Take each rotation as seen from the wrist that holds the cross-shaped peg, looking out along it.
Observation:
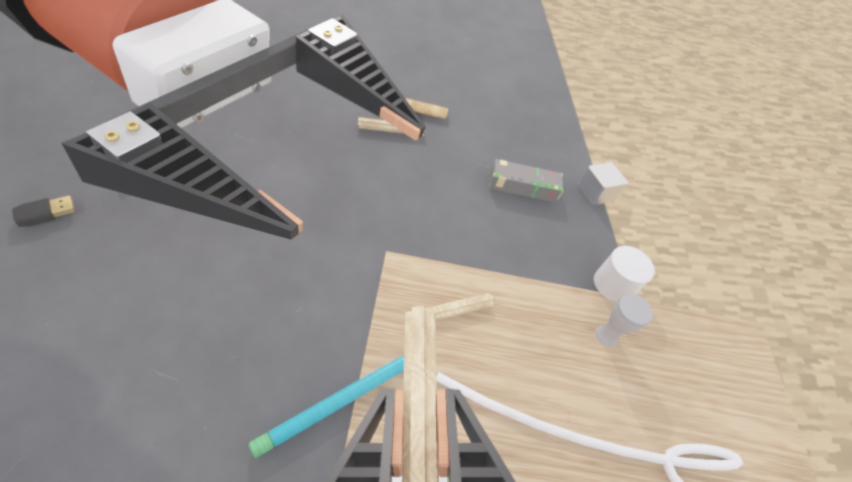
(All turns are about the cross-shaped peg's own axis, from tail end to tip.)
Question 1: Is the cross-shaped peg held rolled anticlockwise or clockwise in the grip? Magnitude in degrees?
Anticlockwise, 9.6°
